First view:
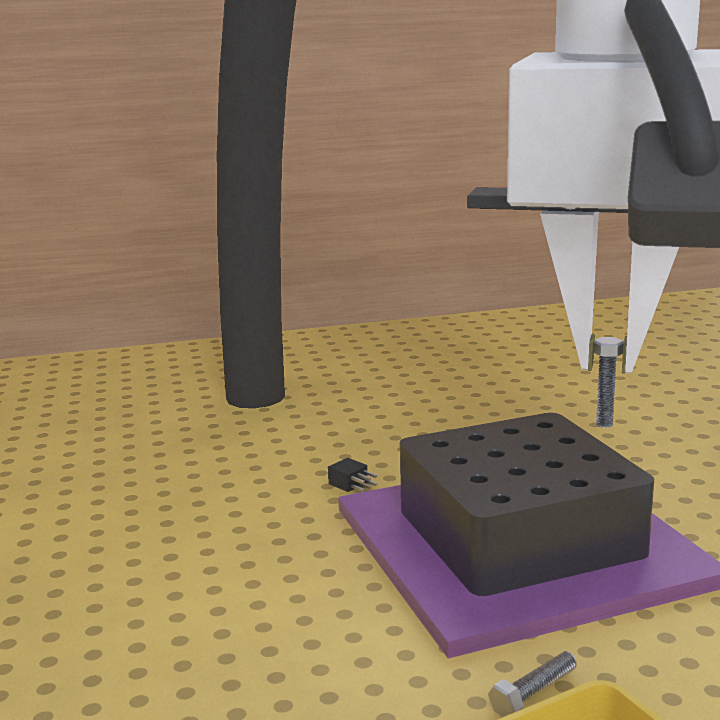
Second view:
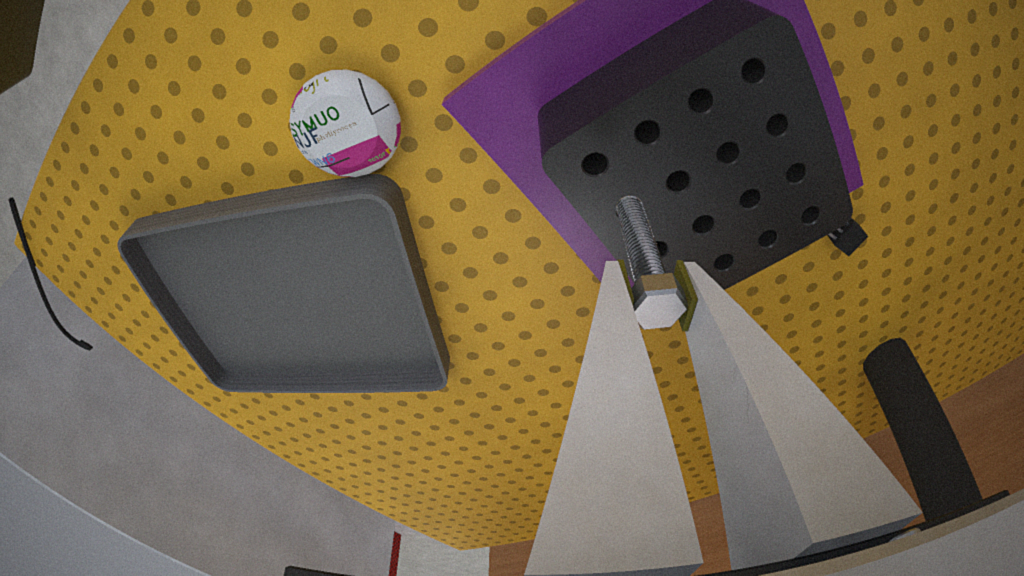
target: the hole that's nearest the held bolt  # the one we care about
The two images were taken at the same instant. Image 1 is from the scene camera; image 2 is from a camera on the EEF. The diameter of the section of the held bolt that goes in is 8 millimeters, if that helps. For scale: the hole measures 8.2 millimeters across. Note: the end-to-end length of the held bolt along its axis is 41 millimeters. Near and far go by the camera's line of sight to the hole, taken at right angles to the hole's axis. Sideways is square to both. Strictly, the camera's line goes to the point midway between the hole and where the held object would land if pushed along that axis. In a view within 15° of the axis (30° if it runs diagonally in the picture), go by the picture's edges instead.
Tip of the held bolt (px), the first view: (604,424)
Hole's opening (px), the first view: (615,475)
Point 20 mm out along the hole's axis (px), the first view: (618,435)
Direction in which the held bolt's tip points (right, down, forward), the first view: [0.02, 0.96, 0.29]
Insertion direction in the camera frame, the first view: [0.03, 0.94, 0.33]
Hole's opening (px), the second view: (595,164)
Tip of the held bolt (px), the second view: (628,206)
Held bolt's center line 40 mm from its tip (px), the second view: (659,310)
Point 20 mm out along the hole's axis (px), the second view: (604,197)
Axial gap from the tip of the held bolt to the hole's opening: 25 mm
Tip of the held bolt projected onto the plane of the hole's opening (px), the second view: (614,165)
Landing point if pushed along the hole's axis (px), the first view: (601,473)
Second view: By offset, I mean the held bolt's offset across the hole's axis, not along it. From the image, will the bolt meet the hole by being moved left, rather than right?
Yes
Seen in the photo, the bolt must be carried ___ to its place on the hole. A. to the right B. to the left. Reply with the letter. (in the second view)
B
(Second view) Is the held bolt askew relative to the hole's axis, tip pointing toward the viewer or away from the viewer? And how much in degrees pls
Toward, 2 degrees
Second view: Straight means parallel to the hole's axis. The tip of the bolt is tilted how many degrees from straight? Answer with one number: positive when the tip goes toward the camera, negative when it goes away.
+2°
